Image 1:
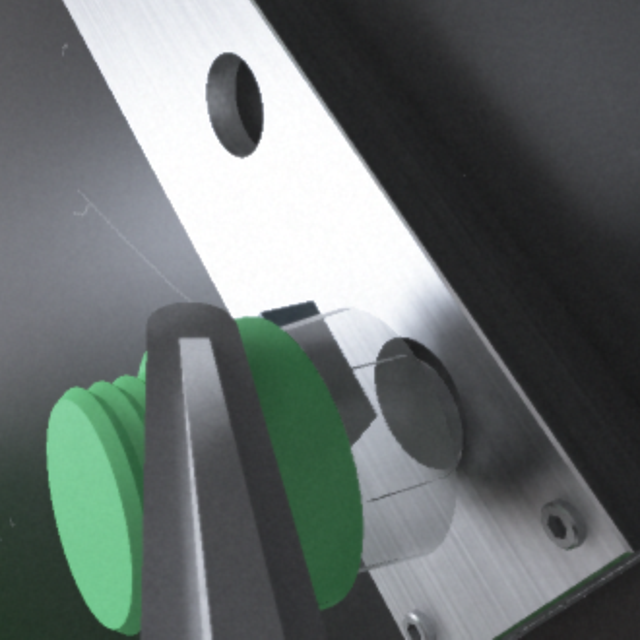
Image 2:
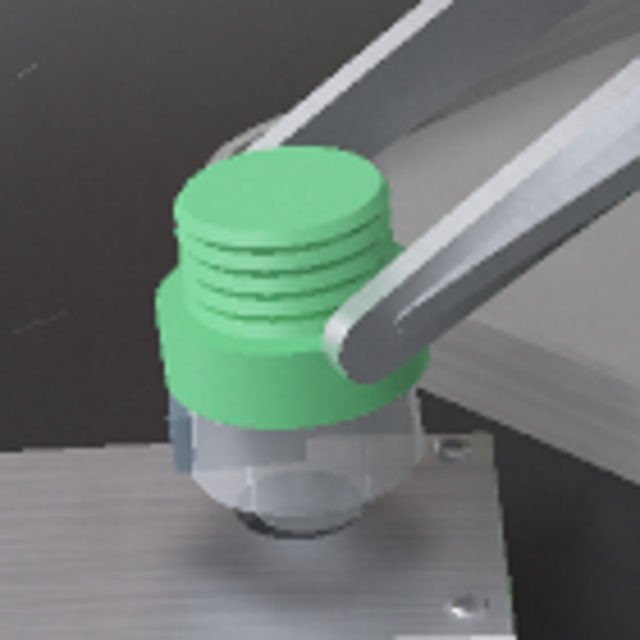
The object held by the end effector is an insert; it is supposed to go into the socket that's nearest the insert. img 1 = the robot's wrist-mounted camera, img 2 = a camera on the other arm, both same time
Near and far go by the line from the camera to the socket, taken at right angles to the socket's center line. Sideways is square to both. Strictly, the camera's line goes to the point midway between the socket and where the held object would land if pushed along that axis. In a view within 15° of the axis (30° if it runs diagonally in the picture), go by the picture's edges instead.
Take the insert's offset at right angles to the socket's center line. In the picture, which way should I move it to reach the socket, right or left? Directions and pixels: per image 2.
left

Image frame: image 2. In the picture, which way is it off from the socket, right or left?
right

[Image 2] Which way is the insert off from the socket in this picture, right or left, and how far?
Right, 2 mm

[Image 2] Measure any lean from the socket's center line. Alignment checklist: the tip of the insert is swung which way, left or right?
right

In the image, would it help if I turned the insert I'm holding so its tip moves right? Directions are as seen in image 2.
No

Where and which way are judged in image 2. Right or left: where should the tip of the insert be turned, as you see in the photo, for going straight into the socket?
left
